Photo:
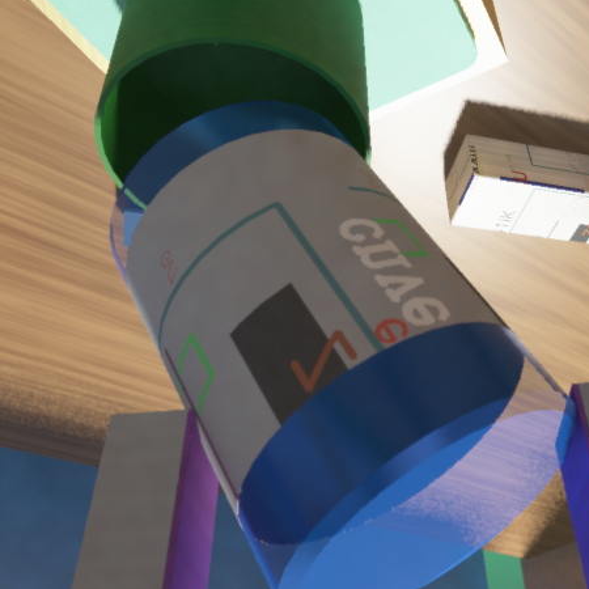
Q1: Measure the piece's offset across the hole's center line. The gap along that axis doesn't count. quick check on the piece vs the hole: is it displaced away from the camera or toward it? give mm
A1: away from the camera, 5.2 mm
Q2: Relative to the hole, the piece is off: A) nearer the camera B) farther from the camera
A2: B
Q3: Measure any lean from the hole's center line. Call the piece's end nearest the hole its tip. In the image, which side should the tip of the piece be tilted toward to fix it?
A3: Right
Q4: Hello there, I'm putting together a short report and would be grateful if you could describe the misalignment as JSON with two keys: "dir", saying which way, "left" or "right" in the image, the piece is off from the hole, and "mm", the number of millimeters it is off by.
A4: {"dir": "right", "mm": 1.3}
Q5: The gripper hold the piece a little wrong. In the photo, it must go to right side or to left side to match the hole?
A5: Left side
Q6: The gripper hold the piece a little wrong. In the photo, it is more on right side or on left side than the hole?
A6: Right side
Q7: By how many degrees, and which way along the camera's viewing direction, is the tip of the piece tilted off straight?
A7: 10° away from the camera
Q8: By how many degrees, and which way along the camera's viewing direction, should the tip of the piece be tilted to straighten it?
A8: 10° toward the camera
